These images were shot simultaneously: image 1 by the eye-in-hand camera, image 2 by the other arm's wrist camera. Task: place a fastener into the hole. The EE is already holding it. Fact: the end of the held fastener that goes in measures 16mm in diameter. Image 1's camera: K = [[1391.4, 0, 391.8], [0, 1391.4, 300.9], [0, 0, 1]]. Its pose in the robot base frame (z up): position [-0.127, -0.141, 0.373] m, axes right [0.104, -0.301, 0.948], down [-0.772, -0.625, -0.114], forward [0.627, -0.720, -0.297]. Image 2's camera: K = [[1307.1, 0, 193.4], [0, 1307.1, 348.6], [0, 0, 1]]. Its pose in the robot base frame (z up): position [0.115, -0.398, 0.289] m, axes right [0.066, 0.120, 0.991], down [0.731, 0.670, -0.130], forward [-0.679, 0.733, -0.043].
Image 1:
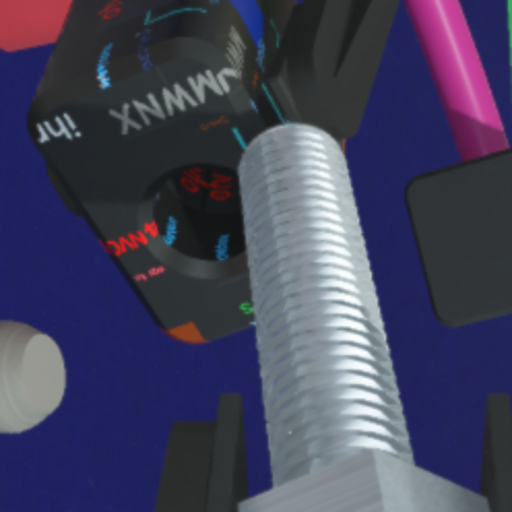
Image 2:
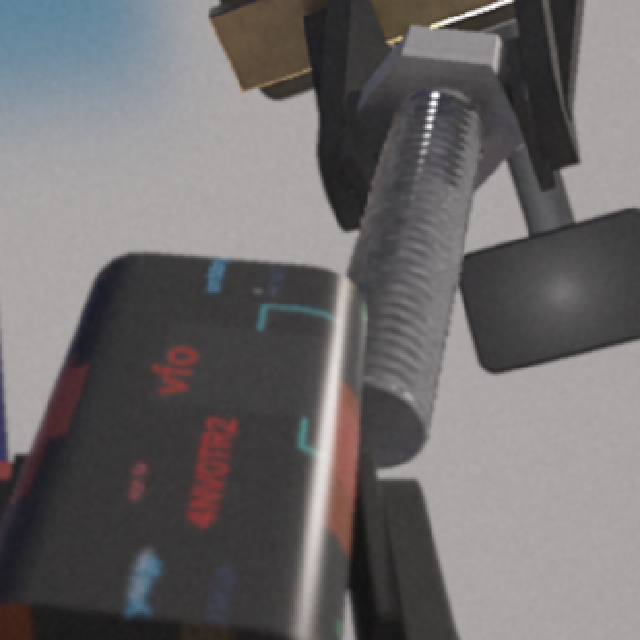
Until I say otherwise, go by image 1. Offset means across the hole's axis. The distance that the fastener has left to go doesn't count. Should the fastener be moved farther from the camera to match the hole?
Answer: Yes

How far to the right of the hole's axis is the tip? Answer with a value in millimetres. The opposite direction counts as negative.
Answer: 11.3

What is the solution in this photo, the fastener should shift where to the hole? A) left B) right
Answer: A

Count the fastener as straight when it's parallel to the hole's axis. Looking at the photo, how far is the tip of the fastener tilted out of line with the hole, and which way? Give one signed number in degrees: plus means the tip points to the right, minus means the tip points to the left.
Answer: -7°

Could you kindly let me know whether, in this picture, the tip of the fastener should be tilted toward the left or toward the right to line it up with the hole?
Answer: The tip should be tilted toward the right.

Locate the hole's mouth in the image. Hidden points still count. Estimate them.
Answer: (207, 222)

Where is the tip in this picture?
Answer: (291, 168)

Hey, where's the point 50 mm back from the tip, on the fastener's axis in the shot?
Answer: (329, 391)

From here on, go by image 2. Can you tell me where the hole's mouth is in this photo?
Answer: (237, 397)

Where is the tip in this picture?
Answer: (365, 428)

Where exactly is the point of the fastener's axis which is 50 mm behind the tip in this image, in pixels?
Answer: (418, 209)

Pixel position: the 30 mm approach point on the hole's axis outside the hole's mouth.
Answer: (262, 266)

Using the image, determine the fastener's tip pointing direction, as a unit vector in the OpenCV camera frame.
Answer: [-0.26, 0.62, -0.74]

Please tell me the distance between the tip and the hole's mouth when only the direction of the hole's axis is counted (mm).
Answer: 1.1 mm

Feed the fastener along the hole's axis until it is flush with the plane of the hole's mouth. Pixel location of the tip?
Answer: (365, 433)

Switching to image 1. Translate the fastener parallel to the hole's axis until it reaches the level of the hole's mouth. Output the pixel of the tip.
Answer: (292, 164)

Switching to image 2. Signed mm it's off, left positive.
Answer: -16.3 mm

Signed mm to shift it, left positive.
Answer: 16.3 mm
